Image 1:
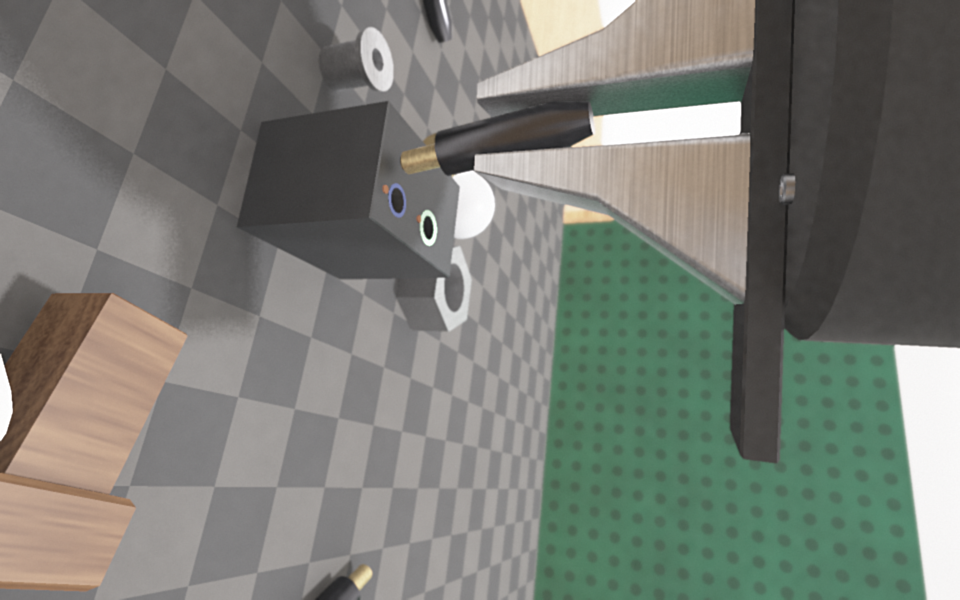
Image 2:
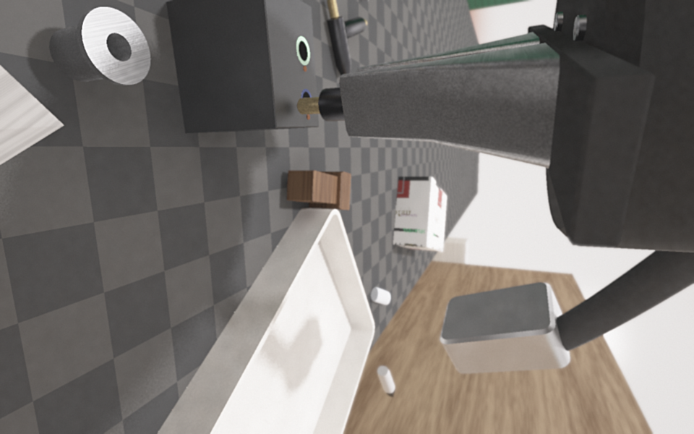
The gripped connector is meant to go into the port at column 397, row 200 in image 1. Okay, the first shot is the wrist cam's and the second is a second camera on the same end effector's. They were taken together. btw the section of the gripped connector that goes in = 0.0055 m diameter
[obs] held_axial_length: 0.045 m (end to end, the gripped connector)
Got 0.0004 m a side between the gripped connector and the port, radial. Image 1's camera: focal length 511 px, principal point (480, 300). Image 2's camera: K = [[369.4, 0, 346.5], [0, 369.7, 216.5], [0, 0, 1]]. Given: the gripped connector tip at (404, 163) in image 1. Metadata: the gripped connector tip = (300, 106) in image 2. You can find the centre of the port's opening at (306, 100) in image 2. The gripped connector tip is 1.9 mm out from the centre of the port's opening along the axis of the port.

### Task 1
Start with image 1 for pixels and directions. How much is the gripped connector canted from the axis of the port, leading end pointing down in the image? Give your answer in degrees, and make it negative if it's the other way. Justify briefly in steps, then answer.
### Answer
Leading end at (404, 163)
30 mm back along its center line: (522, 135)
If it were straight, that would be at (523, 150)
The difference has a component of 15.3 px up in the image
At about 4.73 px/mm, that's 15.3 / 4.73 = 3.2 mm
Its back end leans asin(3.2 / 30) = 6° that way, so its leading end points down in the image
Answer: +6

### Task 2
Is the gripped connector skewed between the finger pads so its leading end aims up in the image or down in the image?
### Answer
Down

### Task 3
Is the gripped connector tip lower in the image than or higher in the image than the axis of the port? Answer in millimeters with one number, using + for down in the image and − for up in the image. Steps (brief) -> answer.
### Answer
Leading end at (404, 163), port at (397, 200)
Gap along the axis ≈ 1.9 mm
Pushed straight in, it lands at (397, 164)
Its miss has a component of 36.1 px up in the image
Scale that way ≈ 4.23 px/mm
Offset = 36.1 / 4.23 = 8.5 mm
Answer: -8.5
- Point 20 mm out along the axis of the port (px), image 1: (473, 194)
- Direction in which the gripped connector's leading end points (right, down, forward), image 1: [-0.92, 0.11, 0.37]
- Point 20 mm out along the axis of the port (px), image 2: (357, 96)
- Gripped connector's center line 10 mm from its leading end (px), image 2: (324, 105)
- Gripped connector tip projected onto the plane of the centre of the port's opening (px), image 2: (295, 106)
